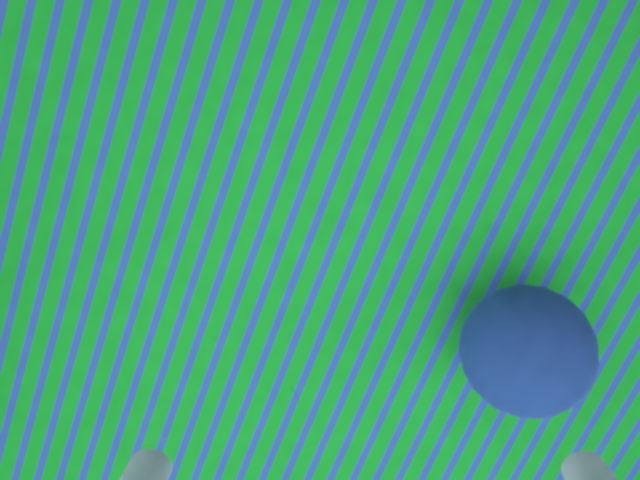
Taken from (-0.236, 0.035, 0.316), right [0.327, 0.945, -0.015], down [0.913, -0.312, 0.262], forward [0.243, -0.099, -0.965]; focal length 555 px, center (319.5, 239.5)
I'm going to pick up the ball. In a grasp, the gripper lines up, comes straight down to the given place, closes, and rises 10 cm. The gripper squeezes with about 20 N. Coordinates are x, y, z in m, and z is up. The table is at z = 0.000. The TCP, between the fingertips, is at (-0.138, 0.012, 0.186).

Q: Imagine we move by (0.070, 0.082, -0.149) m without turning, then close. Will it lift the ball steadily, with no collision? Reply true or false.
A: true

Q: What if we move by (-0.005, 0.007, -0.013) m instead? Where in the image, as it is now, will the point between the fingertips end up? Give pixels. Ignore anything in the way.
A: (381, 416)

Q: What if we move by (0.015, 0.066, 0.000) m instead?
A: (617, 442)

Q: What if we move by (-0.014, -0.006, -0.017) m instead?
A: (329, 393)

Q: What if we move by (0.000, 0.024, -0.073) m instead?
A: (410, 329)
